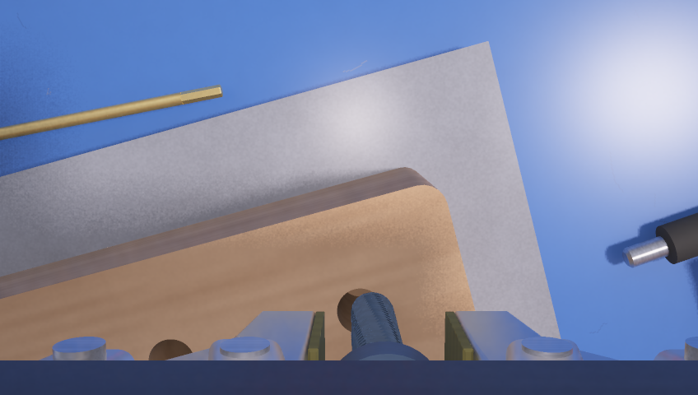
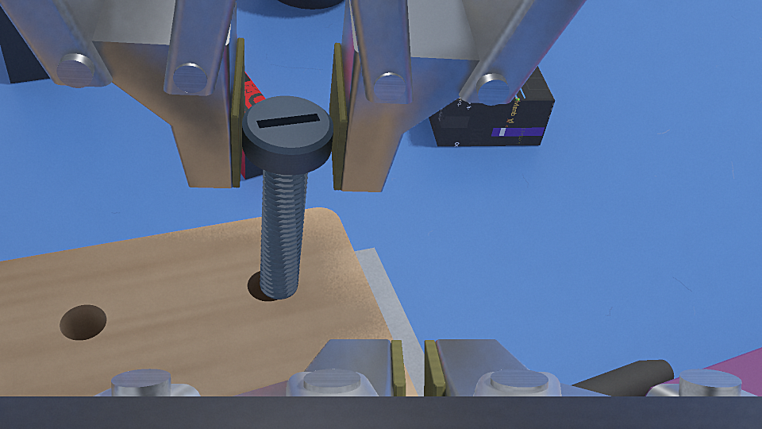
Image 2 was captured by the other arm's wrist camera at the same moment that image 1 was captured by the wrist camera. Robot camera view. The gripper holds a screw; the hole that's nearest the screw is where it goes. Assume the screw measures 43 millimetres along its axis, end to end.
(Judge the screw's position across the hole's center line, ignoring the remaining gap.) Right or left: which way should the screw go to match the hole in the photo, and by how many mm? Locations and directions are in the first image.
Left, 2.2 mm
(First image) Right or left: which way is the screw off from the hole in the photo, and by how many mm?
Right, 2.2 mm
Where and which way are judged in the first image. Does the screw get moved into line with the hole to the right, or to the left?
left
